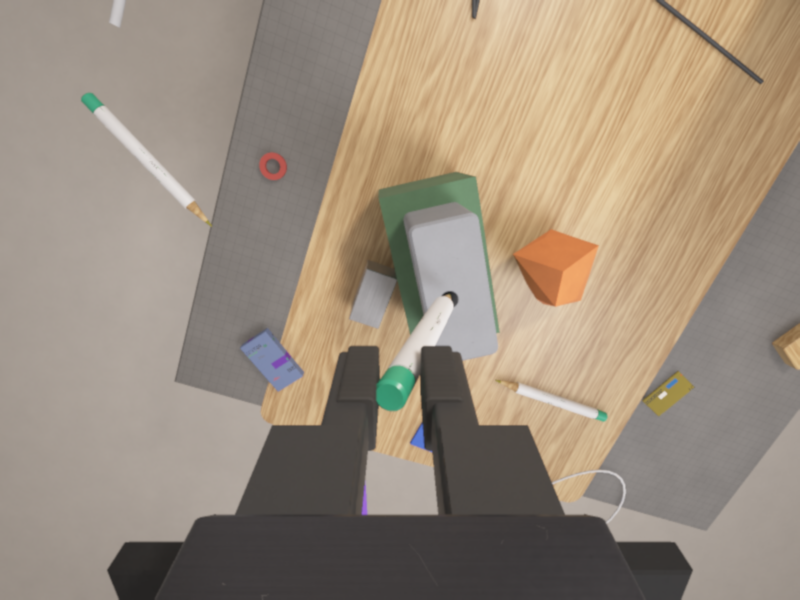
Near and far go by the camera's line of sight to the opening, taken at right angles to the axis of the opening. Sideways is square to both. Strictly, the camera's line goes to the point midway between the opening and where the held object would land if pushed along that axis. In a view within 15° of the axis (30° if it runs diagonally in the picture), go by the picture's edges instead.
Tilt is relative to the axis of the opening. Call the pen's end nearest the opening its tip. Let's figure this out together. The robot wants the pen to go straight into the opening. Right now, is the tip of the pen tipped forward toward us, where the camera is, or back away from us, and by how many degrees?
Back away from us, 11 degrees.
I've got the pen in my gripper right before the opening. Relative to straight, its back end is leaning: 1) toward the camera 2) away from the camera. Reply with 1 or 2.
1
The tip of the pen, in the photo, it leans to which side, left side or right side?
right
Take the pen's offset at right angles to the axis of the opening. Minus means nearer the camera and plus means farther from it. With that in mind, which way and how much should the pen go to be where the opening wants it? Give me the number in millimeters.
+5 mm
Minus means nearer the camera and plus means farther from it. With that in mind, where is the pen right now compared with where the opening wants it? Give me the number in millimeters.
-5 mm
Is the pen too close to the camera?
Yes.
